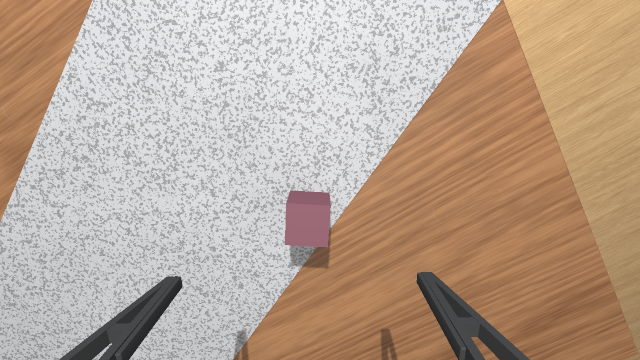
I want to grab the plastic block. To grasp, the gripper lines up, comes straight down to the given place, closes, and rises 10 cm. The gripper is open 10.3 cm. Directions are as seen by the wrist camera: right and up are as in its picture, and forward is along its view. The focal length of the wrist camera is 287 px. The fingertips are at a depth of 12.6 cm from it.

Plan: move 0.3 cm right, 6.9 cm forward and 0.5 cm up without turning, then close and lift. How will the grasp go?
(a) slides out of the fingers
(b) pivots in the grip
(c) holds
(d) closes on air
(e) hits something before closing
c
